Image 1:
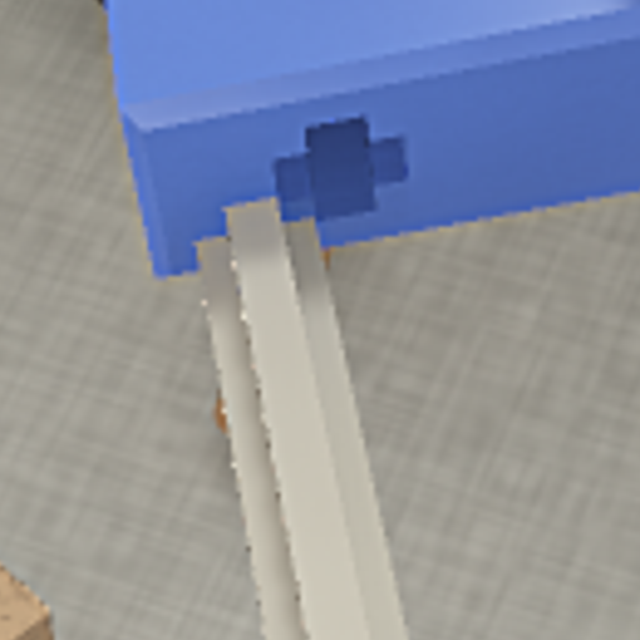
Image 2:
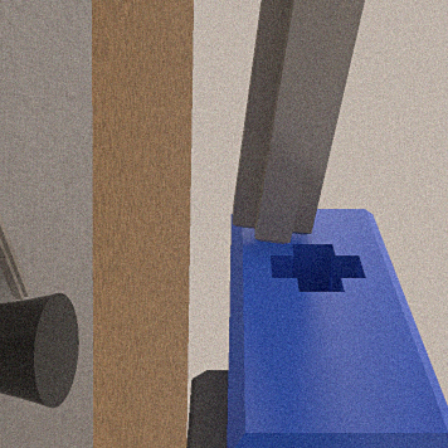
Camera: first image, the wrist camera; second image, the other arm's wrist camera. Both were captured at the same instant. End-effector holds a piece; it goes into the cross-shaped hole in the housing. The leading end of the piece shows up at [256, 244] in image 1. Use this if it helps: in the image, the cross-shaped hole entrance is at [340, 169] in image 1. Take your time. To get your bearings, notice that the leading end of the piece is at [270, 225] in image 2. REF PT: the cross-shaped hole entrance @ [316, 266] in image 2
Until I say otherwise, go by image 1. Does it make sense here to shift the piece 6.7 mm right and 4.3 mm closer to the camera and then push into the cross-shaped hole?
No. Tilt the piece's back end 2 degrees left and 7 degrees farther from the camera, pivoting on its leading end. Then make that move, and slide it straight in.
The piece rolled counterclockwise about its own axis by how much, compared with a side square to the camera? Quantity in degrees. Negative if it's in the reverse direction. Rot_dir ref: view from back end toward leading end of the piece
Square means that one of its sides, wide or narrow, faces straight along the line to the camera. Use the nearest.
-3
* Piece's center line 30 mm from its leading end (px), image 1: [316, 545]
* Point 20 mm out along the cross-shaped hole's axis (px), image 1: [378, 392]
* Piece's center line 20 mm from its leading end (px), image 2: [305, 31]
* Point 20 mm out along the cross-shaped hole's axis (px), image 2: [334, 60]
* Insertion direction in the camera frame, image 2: [0.00, 0.82, 0.58]
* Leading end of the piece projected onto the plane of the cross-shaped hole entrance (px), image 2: [270, 235]
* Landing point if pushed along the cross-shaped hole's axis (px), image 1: [254, 231]
